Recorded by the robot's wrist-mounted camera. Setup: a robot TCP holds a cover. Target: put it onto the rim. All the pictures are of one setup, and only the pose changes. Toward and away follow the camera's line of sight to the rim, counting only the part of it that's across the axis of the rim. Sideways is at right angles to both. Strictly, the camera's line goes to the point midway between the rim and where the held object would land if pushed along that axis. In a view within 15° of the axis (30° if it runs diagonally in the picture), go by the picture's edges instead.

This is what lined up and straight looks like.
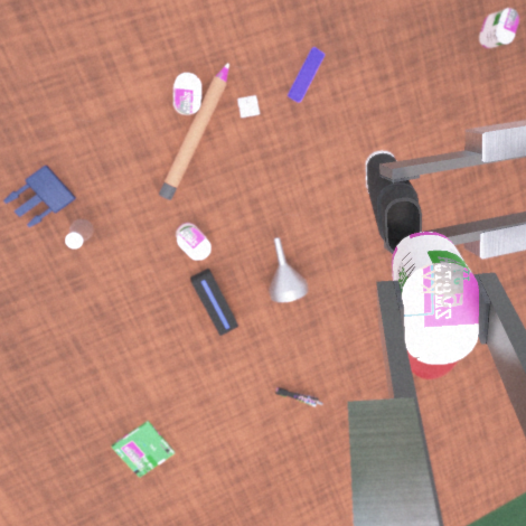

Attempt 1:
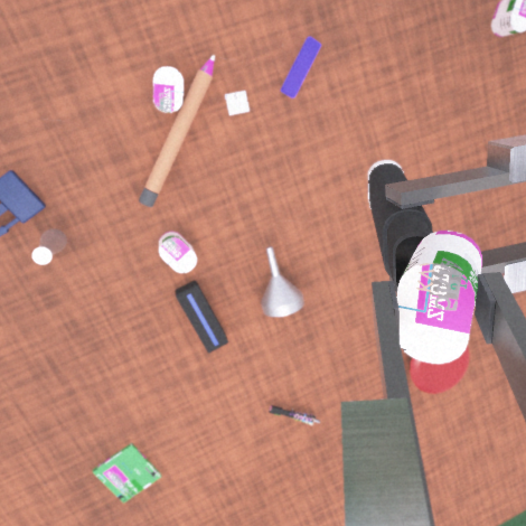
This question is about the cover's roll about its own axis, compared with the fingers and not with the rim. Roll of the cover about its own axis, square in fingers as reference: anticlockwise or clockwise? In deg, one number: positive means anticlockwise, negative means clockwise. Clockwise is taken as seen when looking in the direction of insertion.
-8
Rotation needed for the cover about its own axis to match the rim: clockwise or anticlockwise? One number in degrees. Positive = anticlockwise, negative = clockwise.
7
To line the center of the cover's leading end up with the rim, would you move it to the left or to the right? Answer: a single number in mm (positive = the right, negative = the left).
-8.7
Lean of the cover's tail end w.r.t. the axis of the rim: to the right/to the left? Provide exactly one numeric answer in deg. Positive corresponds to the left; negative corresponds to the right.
18
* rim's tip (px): (415, 267)
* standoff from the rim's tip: 12.4 mm

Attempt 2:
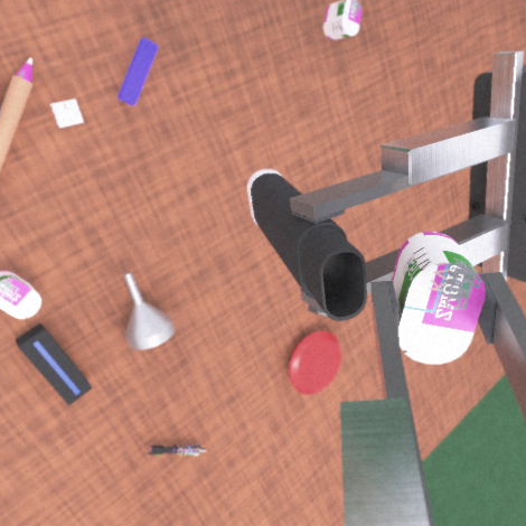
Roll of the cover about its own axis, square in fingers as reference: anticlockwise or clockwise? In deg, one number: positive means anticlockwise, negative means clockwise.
-16
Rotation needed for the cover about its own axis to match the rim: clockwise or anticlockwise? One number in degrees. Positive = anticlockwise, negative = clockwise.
16
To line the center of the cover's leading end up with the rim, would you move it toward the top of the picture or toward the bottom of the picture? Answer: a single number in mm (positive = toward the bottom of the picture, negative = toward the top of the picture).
21.8
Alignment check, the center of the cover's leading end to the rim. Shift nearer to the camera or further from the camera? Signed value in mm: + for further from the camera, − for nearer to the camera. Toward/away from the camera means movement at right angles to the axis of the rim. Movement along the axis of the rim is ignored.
-19.2
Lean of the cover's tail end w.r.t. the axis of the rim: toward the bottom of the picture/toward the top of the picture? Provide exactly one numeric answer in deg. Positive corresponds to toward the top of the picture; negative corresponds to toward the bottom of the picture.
-13
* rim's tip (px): (344, 285)
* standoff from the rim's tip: 5.4 mm

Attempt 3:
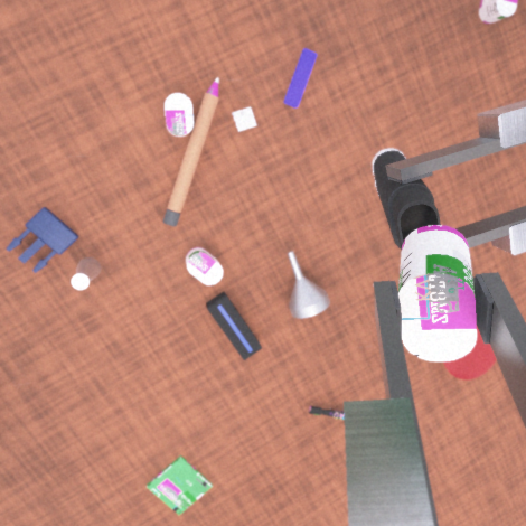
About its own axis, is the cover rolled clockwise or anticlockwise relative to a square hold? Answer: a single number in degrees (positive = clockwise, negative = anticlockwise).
-5
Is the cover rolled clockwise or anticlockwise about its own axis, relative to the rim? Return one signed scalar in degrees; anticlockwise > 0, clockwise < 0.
-3
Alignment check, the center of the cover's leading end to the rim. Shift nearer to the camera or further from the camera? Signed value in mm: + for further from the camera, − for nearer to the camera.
-2.0
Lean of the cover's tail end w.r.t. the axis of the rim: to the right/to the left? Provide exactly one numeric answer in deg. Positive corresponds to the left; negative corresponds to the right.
13
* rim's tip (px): (420, 234)
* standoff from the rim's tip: 31.8 mm

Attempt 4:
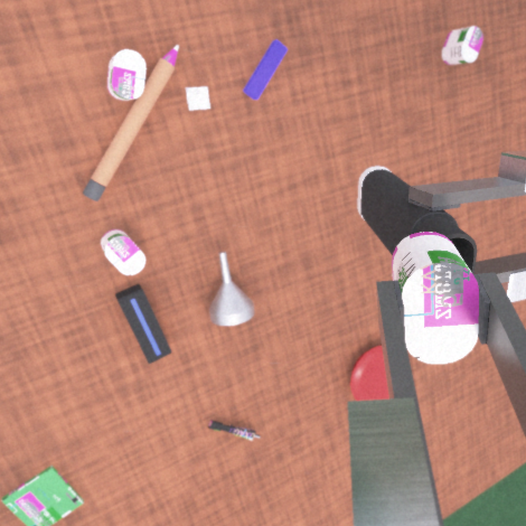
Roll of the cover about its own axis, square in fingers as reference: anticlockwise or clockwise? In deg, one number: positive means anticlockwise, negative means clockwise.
0
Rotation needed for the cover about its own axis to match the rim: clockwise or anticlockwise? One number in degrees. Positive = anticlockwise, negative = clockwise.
-6
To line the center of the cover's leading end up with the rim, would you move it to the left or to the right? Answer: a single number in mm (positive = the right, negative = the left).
9.4
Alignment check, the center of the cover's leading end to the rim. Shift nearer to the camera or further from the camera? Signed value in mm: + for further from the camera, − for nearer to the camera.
9.8
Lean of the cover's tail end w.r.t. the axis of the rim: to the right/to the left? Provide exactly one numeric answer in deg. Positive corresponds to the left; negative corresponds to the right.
7
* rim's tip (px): (453, 269)
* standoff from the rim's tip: 6.8 mm

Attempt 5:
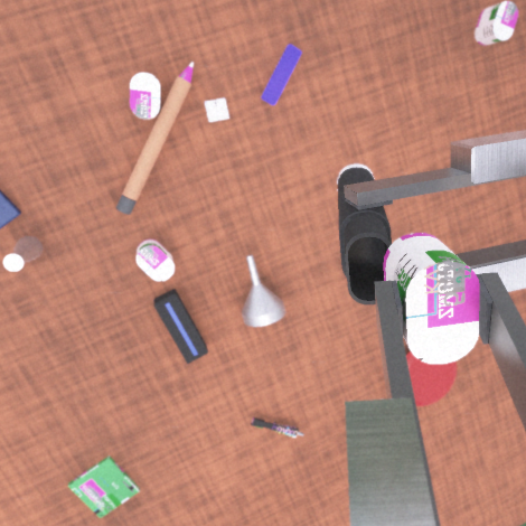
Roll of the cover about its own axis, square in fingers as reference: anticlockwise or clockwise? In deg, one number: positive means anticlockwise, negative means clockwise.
0
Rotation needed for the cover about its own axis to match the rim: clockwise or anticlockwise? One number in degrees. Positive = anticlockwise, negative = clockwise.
0
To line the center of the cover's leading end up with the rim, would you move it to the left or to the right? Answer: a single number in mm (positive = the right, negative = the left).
-15.1
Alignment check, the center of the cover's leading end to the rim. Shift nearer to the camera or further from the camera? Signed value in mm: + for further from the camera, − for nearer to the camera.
-6.7
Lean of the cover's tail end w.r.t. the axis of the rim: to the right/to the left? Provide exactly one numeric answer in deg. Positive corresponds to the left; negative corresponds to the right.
-8
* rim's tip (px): (369, 269)
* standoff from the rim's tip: 3.3 mm

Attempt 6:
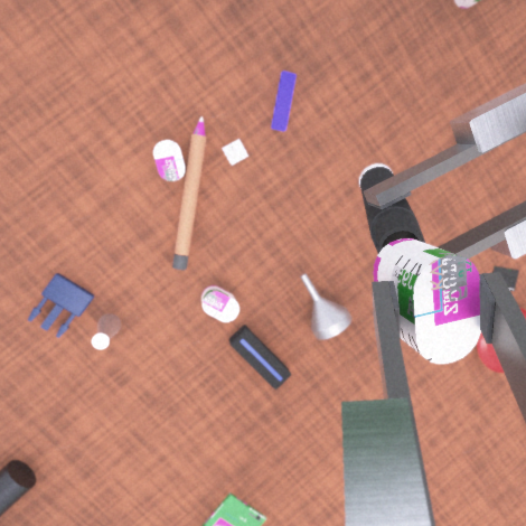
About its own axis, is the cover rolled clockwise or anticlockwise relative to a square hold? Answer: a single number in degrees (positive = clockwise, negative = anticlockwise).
-1
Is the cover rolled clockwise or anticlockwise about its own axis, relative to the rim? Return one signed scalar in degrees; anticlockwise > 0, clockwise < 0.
-18
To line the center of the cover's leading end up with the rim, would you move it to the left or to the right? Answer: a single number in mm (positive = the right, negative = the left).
3.8
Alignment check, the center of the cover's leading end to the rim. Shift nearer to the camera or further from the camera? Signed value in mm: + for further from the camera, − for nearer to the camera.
-0.5
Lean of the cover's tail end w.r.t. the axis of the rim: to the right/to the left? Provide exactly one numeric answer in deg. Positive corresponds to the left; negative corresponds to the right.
-21
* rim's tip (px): (406, 260)
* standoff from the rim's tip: 20.3 mm
